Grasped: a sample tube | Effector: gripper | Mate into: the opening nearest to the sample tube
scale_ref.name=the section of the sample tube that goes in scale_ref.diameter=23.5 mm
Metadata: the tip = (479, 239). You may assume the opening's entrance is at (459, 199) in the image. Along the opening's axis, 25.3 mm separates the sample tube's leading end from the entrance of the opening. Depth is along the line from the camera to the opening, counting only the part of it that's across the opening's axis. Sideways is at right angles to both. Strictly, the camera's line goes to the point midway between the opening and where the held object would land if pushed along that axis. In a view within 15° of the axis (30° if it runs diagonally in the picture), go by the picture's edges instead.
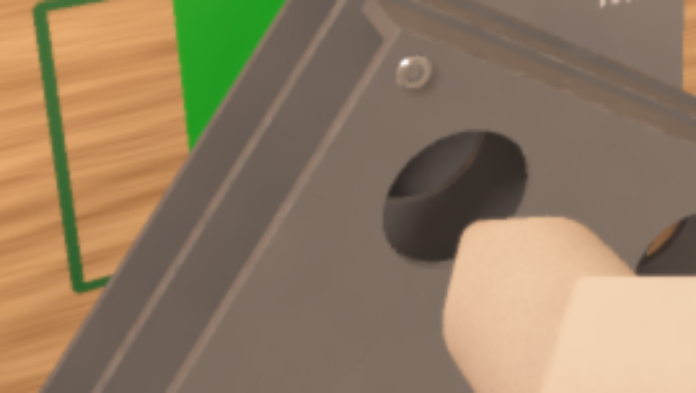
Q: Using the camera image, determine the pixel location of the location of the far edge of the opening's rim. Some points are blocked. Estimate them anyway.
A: (494, 248)

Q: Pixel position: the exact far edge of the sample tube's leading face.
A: (489, 253)

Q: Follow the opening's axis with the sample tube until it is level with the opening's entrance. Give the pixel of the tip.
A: (425, 162)

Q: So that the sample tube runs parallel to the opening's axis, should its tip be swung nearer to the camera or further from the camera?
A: Nearer

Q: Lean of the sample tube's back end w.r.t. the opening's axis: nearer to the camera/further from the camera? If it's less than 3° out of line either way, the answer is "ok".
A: Nearer

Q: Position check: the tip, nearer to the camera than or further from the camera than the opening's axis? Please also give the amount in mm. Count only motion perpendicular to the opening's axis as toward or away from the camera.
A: 10.2 mm nearer

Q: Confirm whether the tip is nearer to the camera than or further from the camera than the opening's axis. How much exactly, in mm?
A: 10.2 mm nearer

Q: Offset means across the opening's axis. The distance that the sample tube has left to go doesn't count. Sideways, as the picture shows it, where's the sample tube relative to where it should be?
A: Too far left

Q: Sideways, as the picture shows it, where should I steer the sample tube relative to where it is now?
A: Further right
